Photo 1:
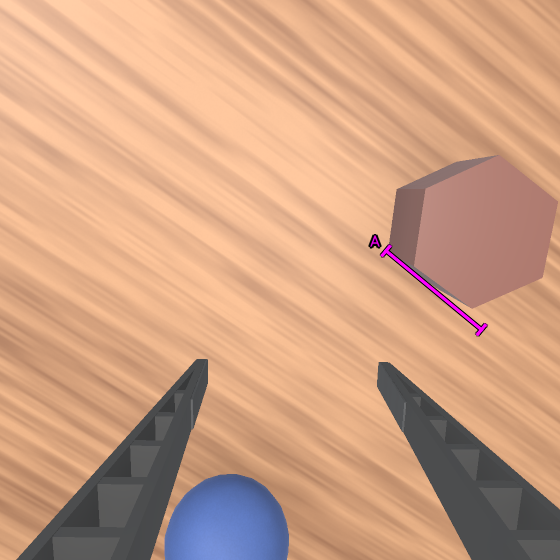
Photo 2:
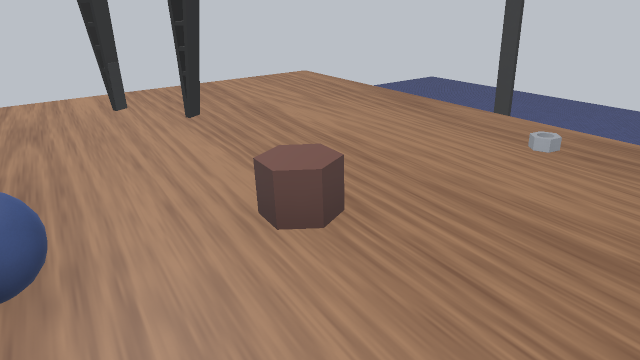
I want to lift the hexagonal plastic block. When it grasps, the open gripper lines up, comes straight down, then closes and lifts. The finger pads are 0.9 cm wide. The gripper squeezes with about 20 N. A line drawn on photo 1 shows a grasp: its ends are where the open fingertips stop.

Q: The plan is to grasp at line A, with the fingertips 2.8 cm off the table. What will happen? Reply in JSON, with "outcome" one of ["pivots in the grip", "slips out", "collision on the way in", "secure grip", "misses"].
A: {"outcome": "slips out"}
